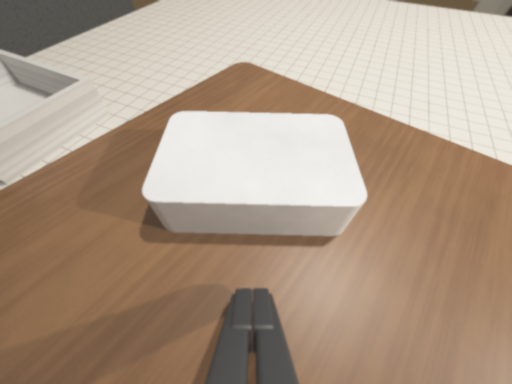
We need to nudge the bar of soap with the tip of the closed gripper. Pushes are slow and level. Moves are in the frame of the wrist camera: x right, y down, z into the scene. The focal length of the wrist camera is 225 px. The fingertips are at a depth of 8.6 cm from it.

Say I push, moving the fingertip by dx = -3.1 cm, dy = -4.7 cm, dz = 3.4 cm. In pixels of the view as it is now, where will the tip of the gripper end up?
[195, 179]

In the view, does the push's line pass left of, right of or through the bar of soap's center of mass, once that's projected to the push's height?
Left of it

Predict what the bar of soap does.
It slides, and turns clockwise by about 30° (seen from above).
